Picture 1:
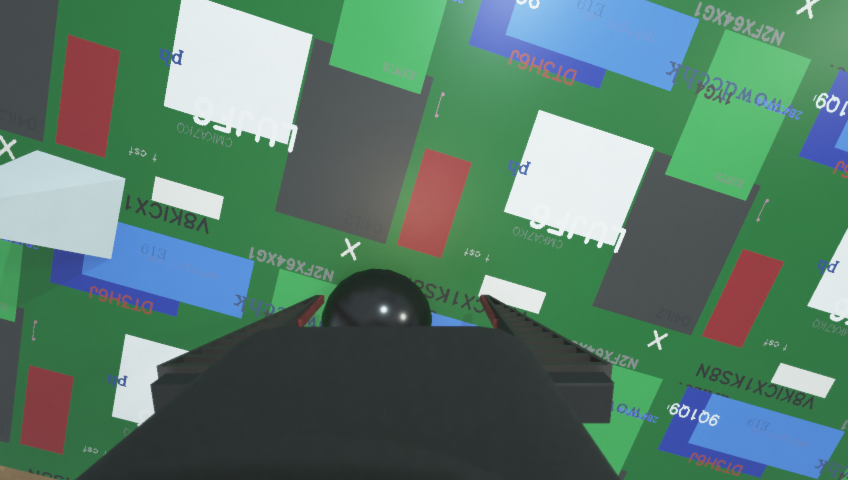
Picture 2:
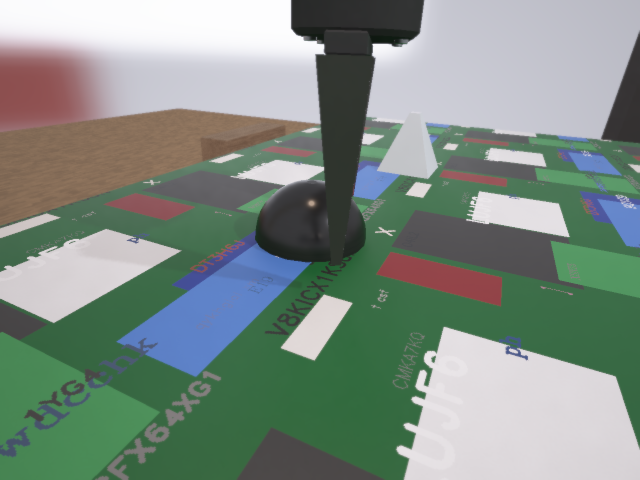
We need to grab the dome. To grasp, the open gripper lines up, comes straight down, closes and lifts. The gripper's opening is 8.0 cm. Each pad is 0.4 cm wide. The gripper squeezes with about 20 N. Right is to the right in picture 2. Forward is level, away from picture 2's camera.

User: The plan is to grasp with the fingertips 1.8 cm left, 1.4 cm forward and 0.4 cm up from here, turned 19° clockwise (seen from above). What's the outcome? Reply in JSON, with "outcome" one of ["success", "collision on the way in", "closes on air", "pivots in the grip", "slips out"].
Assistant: {"outcome": "slips out"}
